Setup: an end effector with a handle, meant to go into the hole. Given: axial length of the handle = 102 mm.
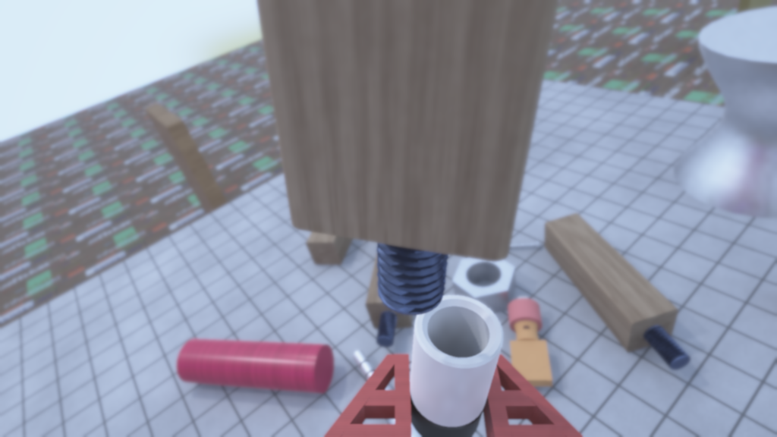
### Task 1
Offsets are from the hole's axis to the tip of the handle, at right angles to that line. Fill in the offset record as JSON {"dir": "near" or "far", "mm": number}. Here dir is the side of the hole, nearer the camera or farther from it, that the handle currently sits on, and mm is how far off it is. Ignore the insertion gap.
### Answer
{"dir": "near", "mm": 3.0}
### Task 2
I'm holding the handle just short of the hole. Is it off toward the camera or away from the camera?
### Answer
It's off toward the camera.
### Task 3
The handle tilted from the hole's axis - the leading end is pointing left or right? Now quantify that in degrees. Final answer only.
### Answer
Right, 1°
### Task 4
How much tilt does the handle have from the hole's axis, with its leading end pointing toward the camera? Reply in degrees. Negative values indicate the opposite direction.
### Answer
3
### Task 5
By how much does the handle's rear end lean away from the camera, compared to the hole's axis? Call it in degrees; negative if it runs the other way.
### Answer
3
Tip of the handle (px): (411, 291)
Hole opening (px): (458, 327)
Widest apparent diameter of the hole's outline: 64 px
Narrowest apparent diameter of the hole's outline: 50 px
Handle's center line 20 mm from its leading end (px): (415, 174)
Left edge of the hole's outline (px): (427, 322)
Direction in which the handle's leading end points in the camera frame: [0.01, 0.81, 0.59]
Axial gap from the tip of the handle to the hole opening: 10.5 mm
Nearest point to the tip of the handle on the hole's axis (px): (466, 284)
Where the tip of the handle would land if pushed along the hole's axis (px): (408, 334)
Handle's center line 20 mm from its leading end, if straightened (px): (418, 179)
